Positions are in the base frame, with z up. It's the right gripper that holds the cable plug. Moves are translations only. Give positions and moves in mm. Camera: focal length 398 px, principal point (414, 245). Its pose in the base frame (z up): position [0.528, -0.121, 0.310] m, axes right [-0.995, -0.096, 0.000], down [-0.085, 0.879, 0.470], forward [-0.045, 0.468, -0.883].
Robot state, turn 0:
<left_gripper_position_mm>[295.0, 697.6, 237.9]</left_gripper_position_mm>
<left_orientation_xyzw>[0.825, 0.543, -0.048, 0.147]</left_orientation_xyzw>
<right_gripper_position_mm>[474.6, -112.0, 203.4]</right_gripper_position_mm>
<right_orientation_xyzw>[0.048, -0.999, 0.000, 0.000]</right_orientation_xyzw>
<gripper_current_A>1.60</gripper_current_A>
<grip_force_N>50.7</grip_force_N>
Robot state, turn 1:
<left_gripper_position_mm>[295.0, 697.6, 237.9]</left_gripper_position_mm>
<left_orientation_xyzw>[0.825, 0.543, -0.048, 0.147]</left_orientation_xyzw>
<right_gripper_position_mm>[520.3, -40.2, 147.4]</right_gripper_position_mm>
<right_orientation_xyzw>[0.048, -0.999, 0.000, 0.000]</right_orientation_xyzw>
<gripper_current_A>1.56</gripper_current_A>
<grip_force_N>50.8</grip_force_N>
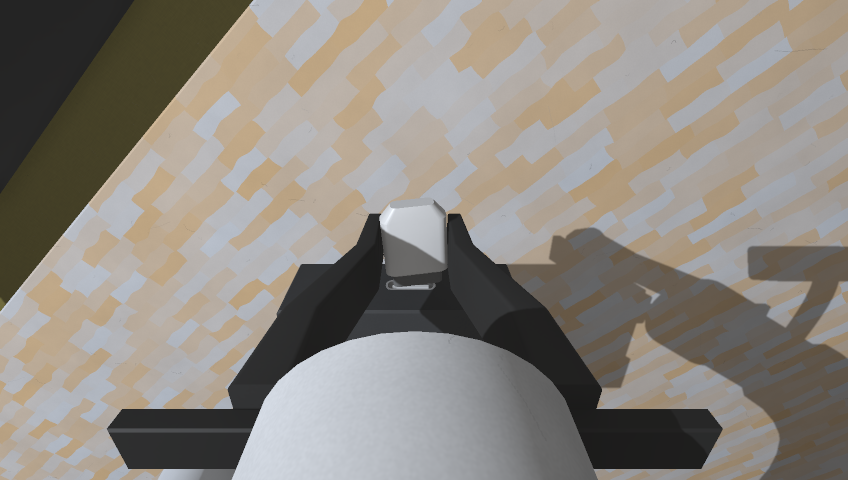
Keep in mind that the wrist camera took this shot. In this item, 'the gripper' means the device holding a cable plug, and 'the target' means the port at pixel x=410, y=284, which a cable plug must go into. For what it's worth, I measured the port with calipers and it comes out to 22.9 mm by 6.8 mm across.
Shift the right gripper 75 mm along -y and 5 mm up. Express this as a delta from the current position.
[0.0, -75.0, 5.0]

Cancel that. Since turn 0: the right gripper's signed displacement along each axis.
[45.7, 71.8, -56.0]

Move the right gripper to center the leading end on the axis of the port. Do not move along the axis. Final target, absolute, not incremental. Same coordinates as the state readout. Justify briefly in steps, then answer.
Now at [520.3, -40.2, 147.4]
Move by [3.5, 0.3, -11.4]
x: 520.3 + 3.5 = 523.8
y: -40.2 + 0.3 = -39.9
z: 147.4 - 11.4 = 136.0
Answer: [523.8, -39.9, 136.0]

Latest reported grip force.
50.8 N
